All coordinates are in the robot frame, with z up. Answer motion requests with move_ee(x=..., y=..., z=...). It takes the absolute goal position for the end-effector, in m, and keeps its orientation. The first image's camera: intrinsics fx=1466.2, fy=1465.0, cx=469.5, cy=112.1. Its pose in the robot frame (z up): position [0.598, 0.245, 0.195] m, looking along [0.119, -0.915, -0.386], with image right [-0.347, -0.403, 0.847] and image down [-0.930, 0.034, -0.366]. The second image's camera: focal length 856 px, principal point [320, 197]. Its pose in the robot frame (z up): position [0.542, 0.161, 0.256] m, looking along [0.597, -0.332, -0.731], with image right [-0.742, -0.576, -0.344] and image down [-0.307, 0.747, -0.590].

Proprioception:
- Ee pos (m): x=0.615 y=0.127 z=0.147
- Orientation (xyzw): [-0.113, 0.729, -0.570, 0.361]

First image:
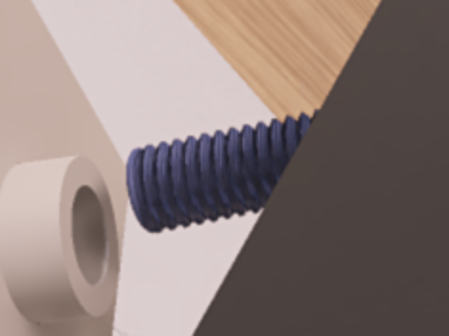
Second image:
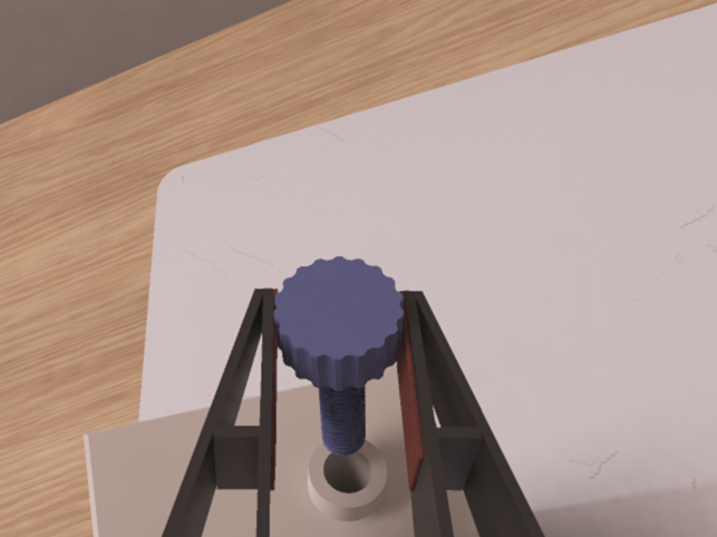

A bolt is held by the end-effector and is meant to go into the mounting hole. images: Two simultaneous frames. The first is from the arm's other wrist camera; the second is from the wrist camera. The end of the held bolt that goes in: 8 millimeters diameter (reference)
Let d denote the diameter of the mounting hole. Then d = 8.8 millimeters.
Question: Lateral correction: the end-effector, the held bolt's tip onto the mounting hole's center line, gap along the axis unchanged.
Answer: move_ee(x=0.612, y=0.130, z=0.147)
